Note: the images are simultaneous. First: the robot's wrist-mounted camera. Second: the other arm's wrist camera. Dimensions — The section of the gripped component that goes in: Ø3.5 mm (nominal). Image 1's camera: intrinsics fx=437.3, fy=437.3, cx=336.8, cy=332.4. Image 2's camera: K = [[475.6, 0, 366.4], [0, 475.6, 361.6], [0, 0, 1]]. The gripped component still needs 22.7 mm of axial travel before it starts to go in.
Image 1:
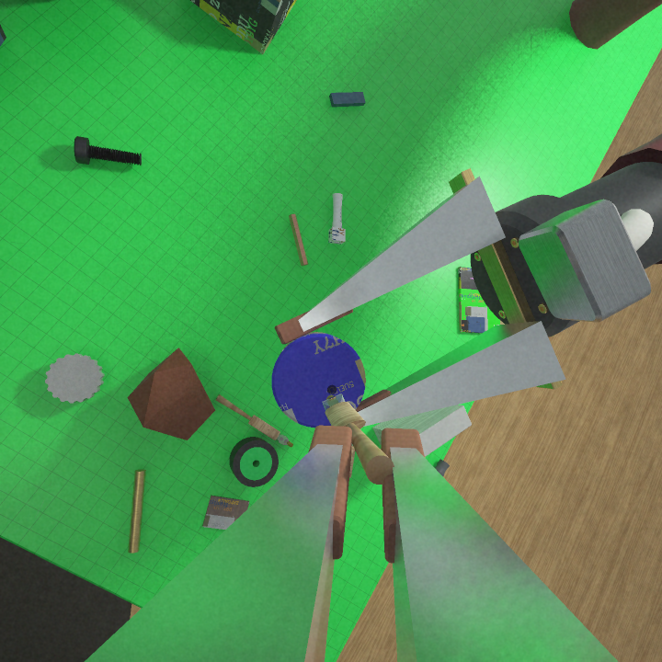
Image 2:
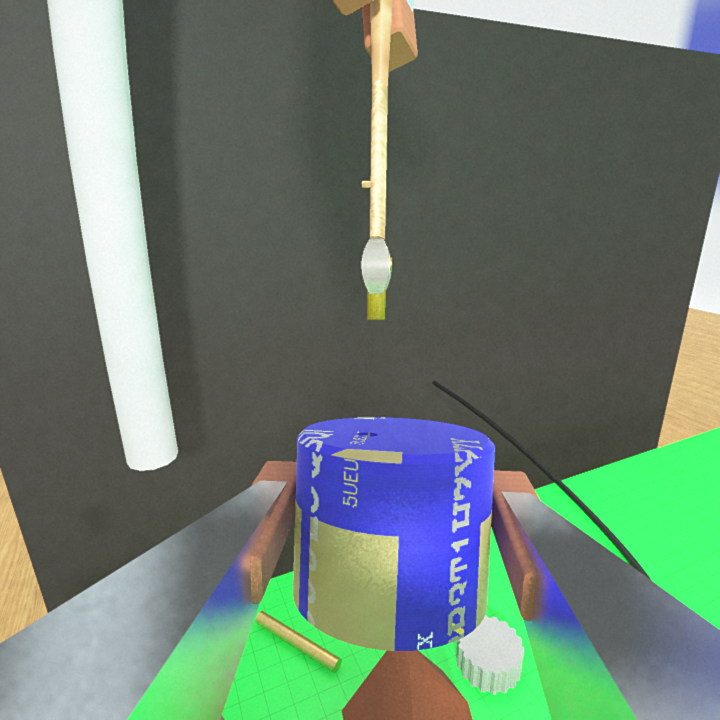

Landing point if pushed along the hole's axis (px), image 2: (372, 432)
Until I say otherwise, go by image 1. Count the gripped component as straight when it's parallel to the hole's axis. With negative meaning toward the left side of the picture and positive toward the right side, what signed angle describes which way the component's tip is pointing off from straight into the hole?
-3°
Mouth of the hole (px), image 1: (331, 389)
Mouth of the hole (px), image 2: (367, 434)
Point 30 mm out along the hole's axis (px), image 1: (338, 403)
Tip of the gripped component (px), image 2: (376, 319)
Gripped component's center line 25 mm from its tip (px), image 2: (378, 190)
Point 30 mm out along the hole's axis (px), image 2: (373, 281)
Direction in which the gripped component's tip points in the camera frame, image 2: [-0.01, 1.00, 0.09]
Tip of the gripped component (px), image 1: (331, 399)
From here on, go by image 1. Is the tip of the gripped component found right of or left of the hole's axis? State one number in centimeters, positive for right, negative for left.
-0.20
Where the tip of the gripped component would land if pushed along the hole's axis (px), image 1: (327, 390)
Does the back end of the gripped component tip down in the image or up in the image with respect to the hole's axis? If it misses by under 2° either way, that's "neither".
neither
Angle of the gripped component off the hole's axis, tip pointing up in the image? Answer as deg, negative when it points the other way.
0
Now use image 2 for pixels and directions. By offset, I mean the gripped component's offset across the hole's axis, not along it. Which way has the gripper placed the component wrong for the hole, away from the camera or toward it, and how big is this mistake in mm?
Away from the camera, 1.8 mm.
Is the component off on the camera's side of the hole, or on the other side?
the other side
